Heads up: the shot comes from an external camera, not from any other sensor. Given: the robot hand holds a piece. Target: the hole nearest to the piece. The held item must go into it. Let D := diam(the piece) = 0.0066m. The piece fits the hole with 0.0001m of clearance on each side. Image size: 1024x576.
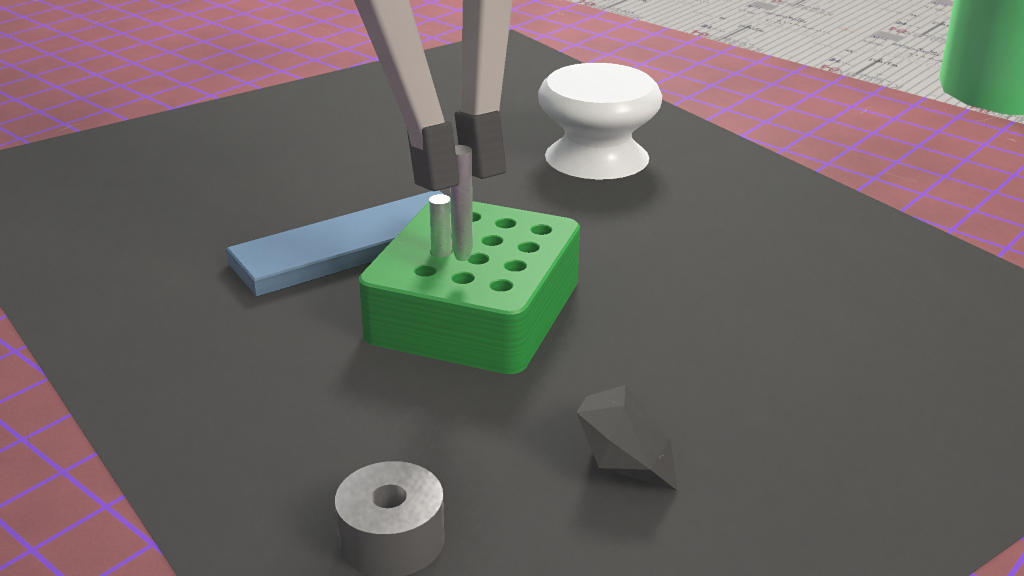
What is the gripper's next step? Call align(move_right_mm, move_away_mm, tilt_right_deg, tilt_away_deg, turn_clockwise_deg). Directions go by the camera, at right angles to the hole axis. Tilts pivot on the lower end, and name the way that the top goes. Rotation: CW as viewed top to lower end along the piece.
align(0.0, 0.0, 0, 0, 0)
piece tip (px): [462, 257]
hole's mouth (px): [462, 277]
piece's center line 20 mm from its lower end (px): [461, 199]
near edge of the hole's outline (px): [463, 283]
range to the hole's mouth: 36.3 cm
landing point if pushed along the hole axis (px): [462, 277]
